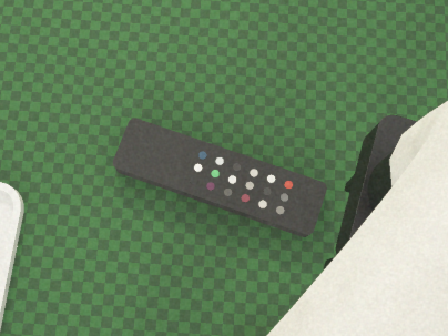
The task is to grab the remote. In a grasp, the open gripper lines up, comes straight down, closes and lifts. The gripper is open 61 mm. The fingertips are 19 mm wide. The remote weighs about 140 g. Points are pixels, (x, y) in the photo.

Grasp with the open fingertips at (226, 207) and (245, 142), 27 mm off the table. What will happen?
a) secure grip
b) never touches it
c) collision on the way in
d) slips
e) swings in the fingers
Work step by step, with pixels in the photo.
Way in: clear.
Between the pads: nothing. They close 7 mm short of it.
Answer: b
